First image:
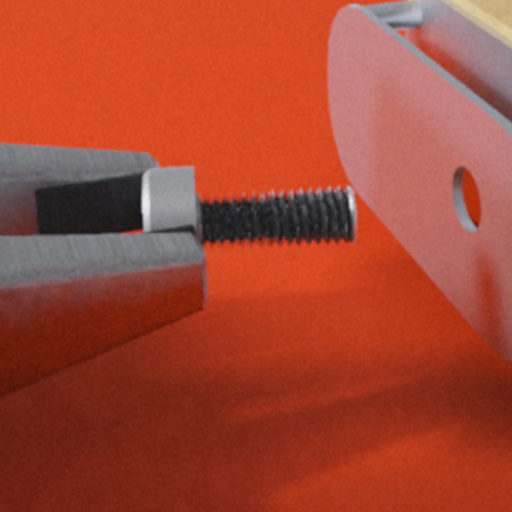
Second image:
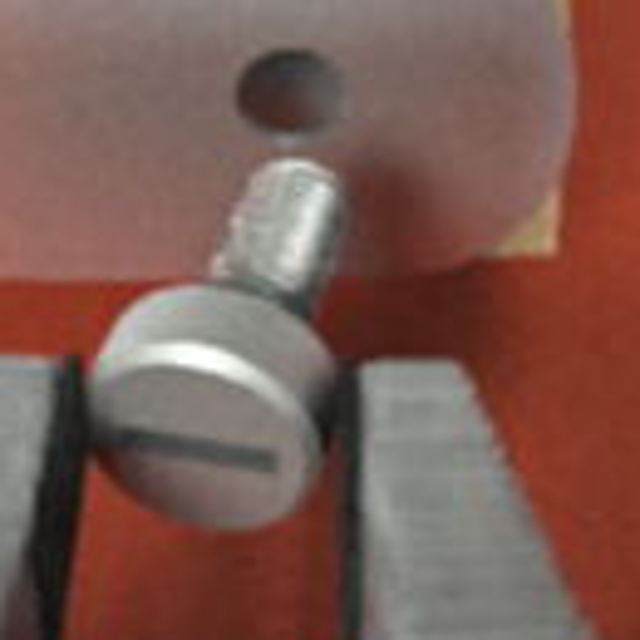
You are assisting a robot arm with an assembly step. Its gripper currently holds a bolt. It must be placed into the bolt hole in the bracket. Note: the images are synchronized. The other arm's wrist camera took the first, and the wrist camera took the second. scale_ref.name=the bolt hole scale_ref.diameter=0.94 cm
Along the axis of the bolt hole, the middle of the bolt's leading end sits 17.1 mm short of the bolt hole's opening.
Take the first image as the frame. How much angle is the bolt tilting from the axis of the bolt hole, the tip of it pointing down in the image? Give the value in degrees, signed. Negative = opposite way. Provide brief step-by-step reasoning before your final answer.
Tip at (352, 214)
20 mm back along its center line: (203, 222)
If it were straight, that would be at (208, 239)
The difference has a component of 17.8 px up in the image
At about 7.63 px/mm, that's 17.8 / 7.63 = 2.3 mm
Its rear end leans asin(2.3 / 20) = 7° that way, so its tip points down in the image
Answer: 7
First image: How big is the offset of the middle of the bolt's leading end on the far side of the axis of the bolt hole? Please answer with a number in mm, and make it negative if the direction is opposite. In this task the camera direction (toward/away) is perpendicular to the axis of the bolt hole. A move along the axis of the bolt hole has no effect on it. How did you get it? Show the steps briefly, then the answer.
The first image: tip at (352, 214), bolt hole at (466, 199)
The second image: tip at (299, 203), bolt hole at (291, 97)
Let g be the gap along the axis, d the offset away from the first image's camera, and s the offset downward in the first image
s ≈ -0.6 mm
In the first image it looks 15.3 mm out along the axis: 0.92 g + 0.4 d = 15.3
In the second image it looks 0.6 mm across the axis (right is positive): -0.86 d + 0.51 s = 0.6
Solving: g = 17.1 mm, d = -1.1 mm
Answer: -1.1
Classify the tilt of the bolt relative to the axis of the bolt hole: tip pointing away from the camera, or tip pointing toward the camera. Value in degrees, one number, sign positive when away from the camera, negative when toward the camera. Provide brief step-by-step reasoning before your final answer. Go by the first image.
If it were straight, the bolt would be seen about 72° from end-on
It's seen about 83° from end-on
Its rear end leans 83 - 72 = 11° away from the camera, so its tip points toward the camera
Answer: -11
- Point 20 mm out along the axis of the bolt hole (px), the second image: (291, 237)
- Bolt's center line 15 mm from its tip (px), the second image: (247, 326)
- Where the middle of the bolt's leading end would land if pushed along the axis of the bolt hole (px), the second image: (299, 86)
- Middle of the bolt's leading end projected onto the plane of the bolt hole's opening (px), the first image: (468, 194)
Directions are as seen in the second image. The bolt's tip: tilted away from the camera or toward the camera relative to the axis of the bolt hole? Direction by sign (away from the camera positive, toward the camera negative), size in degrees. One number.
0
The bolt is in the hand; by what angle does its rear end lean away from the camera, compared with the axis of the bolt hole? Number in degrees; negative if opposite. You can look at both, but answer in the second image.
0
